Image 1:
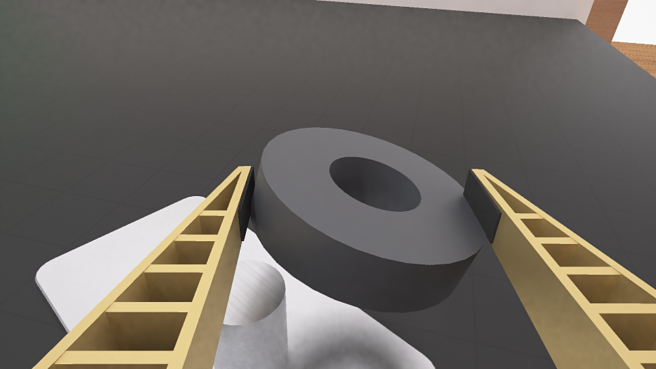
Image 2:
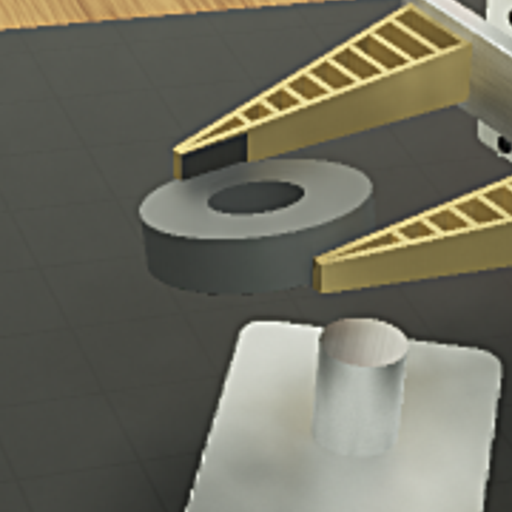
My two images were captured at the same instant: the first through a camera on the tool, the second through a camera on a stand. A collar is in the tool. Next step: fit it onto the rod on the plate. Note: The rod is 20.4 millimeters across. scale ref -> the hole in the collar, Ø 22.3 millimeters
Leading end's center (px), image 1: (357, 225)
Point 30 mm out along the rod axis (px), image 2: (374, 228)
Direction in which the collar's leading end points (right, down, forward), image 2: [0.09, 0.92, 0.38]
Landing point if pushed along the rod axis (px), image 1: (354, 261)
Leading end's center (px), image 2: (262, 251)
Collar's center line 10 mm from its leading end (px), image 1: (370, 193)
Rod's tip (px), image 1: (243, 289)
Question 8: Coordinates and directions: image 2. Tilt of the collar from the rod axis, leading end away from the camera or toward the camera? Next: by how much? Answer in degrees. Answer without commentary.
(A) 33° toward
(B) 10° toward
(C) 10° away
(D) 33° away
B
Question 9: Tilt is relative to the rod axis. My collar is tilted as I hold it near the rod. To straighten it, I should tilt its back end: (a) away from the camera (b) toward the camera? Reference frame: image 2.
b
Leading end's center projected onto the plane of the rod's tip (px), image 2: (259, 296)
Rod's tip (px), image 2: (363, 342)
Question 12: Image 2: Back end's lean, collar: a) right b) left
b
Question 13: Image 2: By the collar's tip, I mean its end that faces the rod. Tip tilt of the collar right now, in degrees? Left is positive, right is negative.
-11°
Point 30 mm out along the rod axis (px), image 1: (230, 186)
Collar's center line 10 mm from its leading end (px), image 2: (257, 210)
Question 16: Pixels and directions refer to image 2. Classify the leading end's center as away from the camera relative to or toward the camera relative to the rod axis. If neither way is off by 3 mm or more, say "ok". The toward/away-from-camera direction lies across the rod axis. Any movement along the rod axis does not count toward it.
Away
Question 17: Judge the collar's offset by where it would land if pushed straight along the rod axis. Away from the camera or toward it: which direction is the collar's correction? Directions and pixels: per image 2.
Toward the camera.
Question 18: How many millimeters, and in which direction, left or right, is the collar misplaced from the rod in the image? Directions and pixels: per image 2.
25 mm, left
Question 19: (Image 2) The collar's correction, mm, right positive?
25 mm
